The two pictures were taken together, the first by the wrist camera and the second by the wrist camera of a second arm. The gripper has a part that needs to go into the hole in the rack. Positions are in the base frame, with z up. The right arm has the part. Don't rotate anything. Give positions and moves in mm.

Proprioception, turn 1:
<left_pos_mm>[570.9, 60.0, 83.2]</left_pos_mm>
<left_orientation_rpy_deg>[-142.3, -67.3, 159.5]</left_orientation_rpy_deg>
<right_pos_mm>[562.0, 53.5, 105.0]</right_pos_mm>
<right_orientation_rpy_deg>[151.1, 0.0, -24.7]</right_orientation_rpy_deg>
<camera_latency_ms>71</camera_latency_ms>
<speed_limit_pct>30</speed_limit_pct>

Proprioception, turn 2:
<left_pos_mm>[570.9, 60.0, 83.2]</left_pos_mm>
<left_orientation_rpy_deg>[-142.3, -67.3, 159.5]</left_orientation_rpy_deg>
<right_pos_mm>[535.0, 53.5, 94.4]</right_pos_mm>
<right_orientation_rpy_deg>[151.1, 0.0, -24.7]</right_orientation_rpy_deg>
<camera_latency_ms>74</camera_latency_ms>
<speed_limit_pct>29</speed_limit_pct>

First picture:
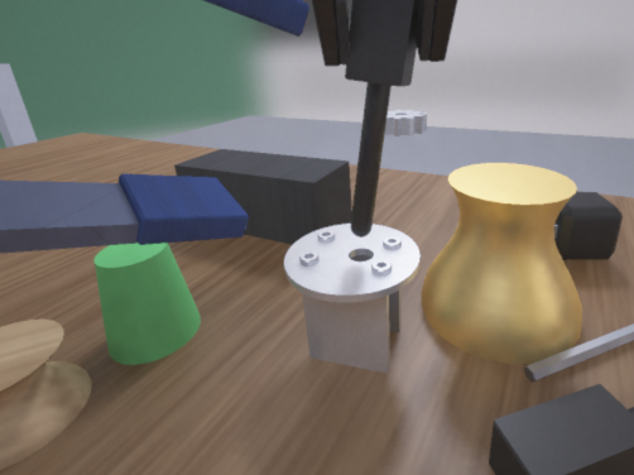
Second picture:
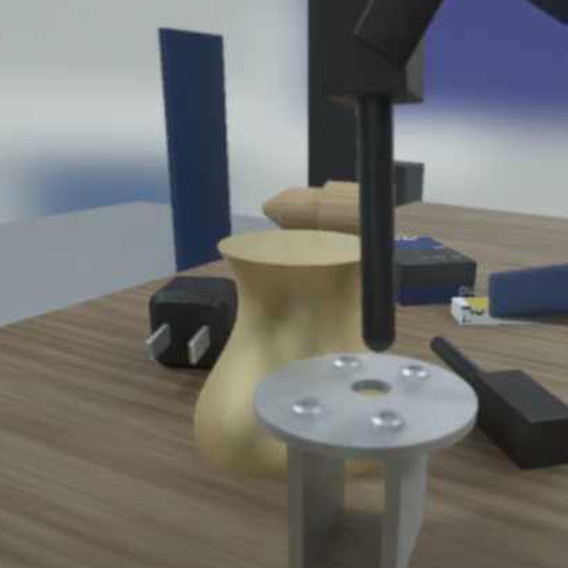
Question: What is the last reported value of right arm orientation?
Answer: [151.1, 0.0, -24.7]
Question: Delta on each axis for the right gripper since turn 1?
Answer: [-27.0, 0.0, -10.6]
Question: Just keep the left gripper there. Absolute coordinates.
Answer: [570.9, 60.0, 83.2]
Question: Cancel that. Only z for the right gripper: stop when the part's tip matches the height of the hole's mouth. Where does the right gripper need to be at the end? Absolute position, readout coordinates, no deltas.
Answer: [535.0, 53.5, 87.1]
